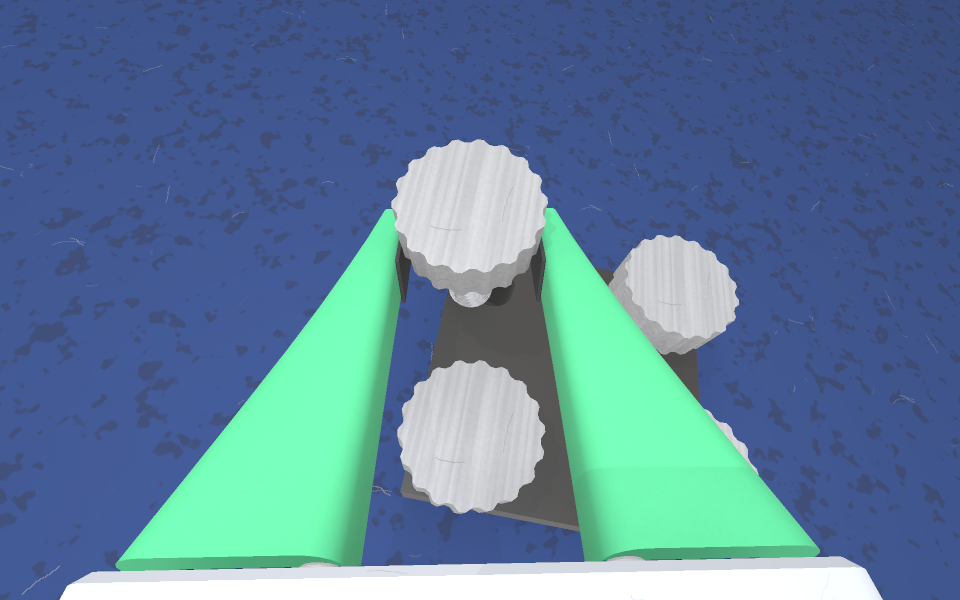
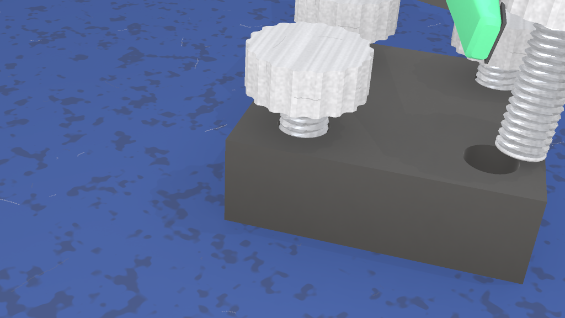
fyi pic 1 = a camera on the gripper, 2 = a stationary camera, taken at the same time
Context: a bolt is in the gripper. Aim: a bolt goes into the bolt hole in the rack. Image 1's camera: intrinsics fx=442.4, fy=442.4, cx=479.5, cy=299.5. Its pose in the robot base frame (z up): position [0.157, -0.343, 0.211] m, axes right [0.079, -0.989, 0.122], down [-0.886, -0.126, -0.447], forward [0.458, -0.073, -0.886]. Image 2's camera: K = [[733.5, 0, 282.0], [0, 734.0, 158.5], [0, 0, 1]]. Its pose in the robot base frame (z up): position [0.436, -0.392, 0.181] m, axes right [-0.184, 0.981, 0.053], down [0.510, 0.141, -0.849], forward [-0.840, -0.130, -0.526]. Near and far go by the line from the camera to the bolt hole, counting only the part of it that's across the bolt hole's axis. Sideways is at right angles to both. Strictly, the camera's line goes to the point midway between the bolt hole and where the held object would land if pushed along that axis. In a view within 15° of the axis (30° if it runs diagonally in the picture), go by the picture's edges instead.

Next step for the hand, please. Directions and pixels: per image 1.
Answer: Tilt the bolt's back end 4 deg right and 8 deg to the far side, pivoting on its tip. Shift the bolt 8 mm right and 5 mm to the far side. Then guide it straight in.
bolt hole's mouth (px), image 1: (492, 285)
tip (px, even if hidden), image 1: (470, 288)
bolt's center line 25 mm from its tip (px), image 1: (470, 257)
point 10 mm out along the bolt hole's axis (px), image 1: (497, 272)
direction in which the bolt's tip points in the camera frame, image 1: [-0.02, 0.35, 0.94]
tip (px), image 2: (519, 150)
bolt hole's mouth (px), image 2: (491, 159)
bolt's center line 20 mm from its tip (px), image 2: (541, 89)
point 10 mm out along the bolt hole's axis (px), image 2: (497, 130)
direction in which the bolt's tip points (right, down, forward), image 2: [-0.17, 0.88, 0.43]
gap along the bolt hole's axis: 2 mm
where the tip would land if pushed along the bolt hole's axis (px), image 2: (518, 157)
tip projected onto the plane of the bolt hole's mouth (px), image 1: (470, 290)
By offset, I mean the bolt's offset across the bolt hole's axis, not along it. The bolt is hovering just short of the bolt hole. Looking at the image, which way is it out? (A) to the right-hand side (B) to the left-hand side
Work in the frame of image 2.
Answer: A
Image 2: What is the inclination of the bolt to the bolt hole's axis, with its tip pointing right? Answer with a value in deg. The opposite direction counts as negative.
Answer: -4
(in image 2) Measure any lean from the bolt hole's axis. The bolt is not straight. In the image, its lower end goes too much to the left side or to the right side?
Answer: left
